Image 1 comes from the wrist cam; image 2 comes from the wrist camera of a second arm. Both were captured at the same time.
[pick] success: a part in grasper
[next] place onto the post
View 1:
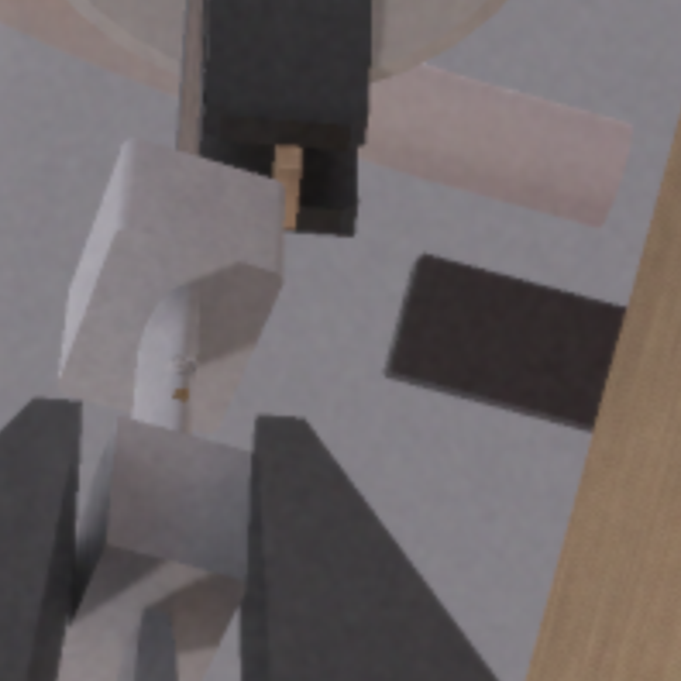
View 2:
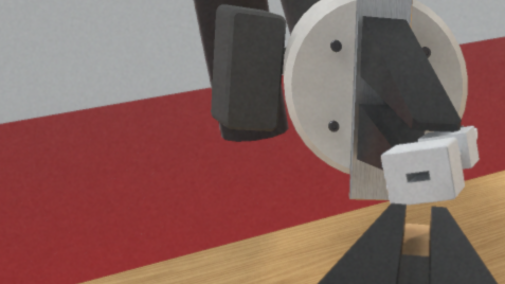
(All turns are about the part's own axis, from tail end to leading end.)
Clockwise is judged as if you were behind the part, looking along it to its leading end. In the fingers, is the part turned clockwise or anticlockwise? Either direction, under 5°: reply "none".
clockwise

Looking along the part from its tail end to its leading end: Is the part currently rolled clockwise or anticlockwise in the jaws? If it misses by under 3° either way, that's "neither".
clockwise

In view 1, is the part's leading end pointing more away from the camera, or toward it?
away

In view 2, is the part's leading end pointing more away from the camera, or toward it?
toward

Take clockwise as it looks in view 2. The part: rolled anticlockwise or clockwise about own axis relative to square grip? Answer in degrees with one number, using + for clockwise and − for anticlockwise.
-15
